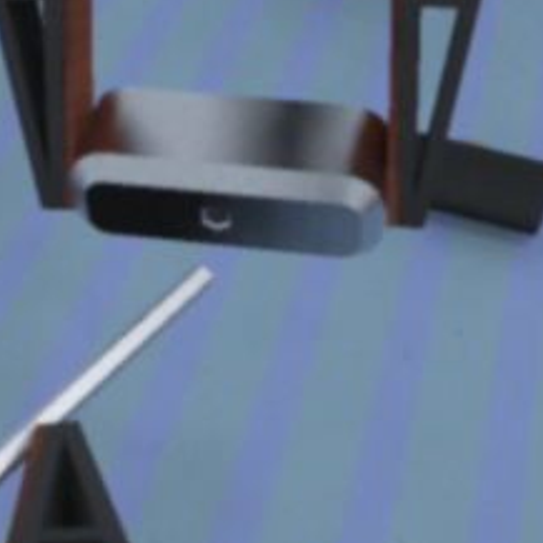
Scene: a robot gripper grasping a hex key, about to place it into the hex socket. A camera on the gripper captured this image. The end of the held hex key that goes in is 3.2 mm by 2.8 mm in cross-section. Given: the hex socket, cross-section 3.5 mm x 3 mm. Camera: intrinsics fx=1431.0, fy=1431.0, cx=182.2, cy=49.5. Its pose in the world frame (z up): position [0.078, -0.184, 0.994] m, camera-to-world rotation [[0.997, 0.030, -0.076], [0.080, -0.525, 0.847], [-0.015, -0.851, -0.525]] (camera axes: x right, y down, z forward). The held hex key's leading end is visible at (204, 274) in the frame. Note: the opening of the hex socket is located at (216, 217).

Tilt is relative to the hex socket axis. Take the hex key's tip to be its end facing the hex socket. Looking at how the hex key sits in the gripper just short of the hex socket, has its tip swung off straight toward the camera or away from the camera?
Its tip has swung 5° toward the camera.

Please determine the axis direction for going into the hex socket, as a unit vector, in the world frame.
[0.11, 0.99, 0.11]

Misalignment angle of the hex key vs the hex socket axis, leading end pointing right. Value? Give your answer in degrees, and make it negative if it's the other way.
28

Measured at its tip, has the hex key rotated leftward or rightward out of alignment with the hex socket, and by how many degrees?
Rightward, 28°

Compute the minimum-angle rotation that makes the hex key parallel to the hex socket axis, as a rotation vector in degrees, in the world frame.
[0, -3, 28]

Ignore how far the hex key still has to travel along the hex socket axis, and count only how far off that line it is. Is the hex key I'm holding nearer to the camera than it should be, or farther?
It's farther than it should be.

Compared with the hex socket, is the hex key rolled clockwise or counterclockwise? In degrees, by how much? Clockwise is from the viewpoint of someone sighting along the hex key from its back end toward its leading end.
Can't tell exactly from this view: probably between 24° clockwise and 9° counterclockwise. A closer look or another angle would help.
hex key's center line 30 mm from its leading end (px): (32, 433)
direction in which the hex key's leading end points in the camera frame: [0.63, -0.48, 0.60]
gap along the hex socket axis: 8.9 mm
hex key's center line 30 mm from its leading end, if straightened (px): (154, 481)
